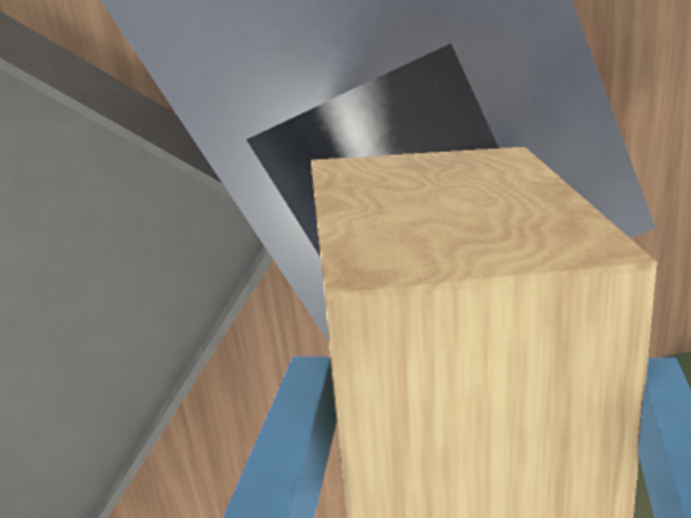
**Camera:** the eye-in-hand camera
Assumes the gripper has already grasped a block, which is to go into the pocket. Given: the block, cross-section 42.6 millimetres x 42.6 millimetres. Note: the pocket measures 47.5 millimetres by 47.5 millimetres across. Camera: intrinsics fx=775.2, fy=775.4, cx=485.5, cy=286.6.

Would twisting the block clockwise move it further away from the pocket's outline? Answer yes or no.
Yes
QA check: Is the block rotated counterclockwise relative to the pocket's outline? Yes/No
No
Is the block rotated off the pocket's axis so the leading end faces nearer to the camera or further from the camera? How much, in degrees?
7° further
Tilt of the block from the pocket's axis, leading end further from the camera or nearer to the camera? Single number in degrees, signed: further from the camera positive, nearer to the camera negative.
+7
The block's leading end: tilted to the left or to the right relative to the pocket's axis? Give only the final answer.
left
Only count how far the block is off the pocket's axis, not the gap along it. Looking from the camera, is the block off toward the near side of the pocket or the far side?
Far side
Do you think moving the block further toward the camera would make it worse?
No
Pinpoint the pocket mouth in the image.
(399, 190)
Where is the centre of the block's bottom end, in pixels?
(424, 252)
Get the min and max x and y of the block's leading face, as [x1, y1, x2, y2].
[315, 150, 519, 349]
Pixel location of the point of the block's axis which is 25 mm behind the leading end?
(445, 301)
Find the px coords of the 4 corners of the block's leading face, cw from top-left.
(315, 163), (519, 150), (517, 328), (333, 349)
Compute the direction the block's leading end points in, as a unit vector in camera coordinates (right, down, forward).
[-0.23, -0.40, 0.89]
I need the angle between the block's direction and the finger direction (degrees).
15
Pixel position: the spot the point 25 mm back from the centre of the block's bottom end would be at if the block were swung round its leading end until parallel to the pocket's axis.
(422, 314)
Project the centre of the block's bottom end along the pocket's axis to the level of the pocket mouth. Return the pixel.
(425, 225)
